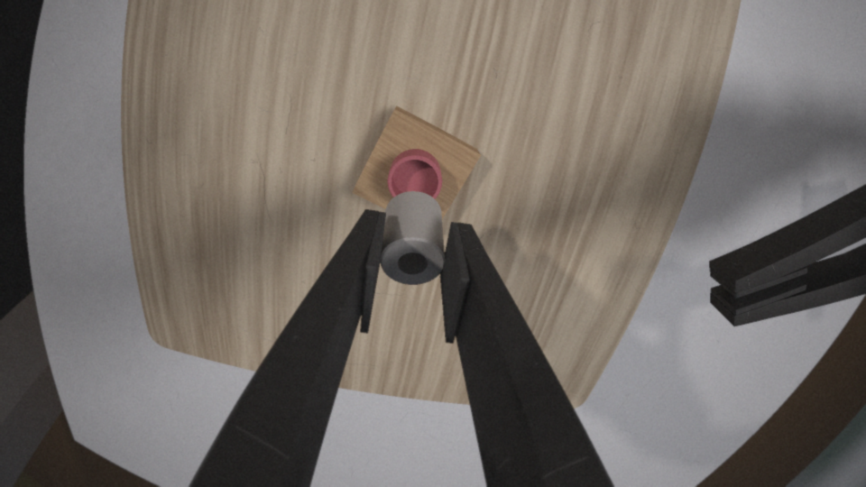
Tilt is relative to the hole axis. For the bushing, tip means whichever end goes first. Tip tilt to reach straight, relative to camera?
14.3° away from the camera.

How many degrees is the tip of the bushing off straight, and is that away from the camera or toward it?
14.3°, toward the camera
